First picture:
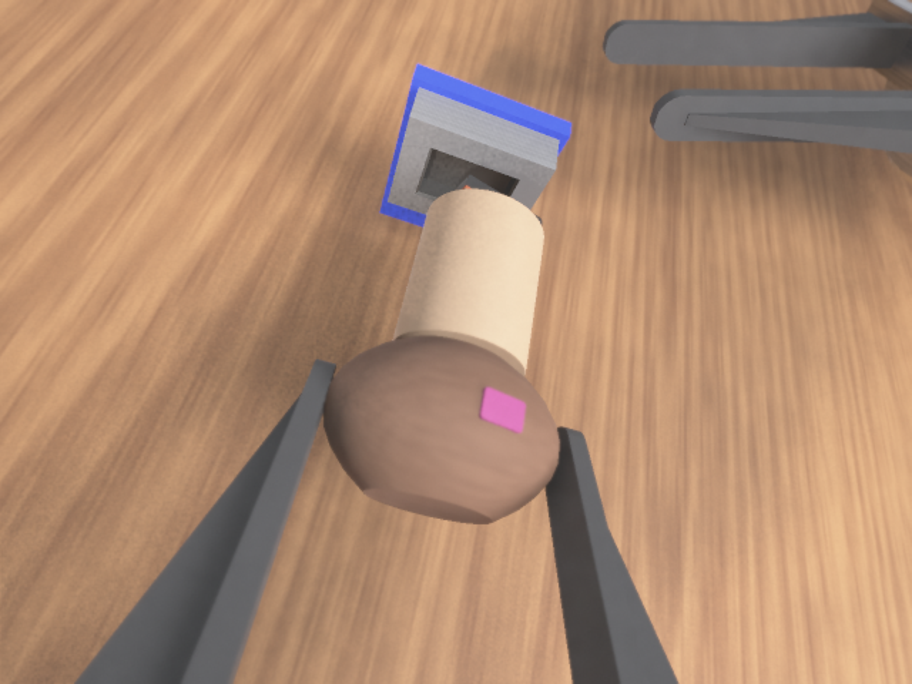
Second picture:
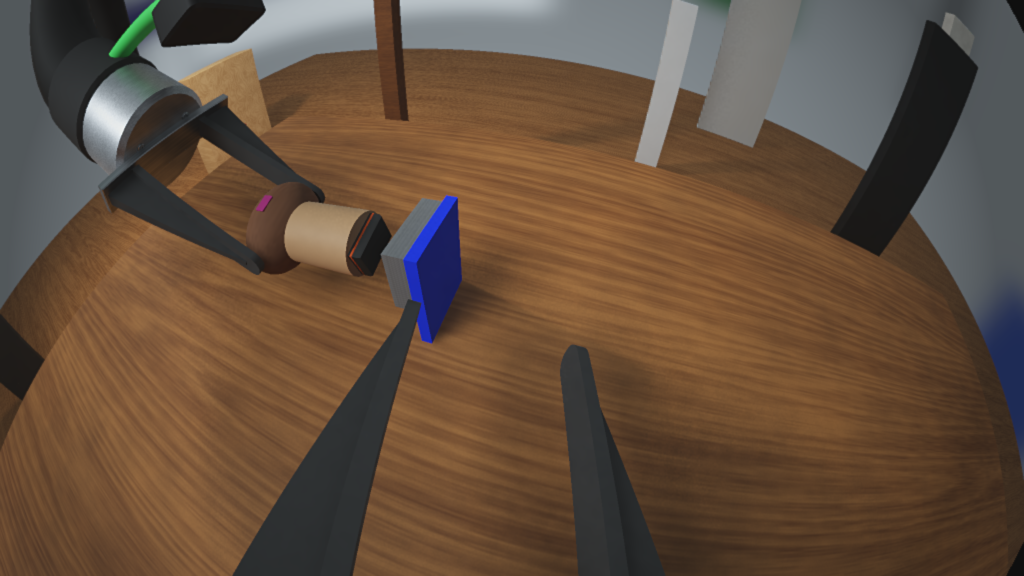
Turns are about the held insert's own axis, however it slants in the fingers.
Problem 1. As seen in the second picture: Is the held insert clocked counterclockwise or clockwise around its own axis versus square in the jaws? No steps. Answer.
Counterclockwise
